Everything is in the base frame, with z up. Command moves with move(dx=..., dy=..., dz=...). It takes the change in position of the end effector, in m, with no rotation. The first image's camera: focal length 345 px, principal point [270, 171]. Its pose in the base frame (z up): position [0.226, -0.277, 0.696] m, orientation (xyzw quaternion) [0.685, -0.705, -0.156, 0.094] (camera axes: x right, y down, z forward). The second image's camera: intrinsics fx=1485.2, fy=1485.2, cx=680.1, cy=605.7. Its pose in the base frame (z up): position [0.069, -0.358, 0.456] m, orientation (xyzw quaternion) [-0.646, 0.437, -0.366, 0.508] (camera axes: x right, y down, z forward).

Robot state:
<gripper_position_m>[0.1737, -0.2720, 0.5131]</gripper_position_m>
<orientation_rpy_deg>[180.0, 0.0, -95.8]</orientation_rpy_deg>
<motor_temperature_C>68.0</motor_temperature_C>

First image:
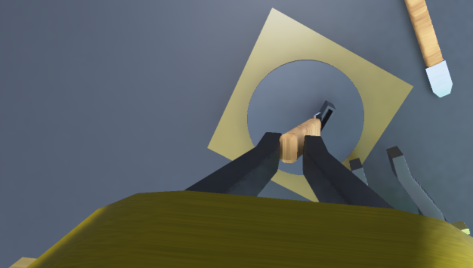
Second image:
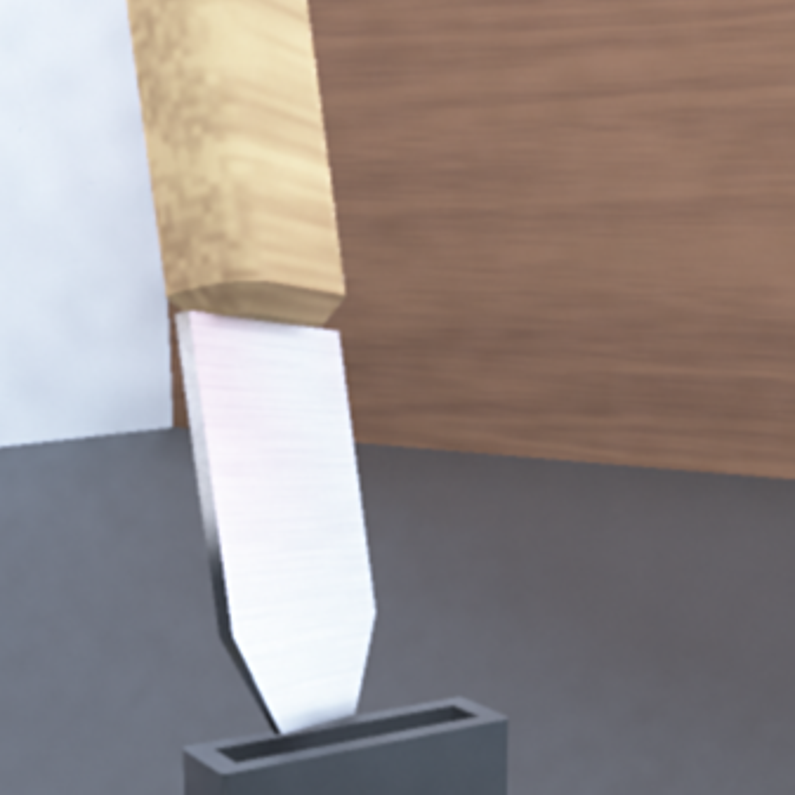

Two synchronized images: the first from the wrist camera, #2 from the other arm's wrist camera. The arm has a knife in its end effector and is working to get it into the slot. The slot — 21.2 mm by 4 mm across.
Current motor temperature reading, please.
68.0 C
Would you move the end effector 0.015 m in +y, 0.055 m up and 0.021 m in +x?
move(dx=0.0210, dy=0.0150, dz=0.0550)
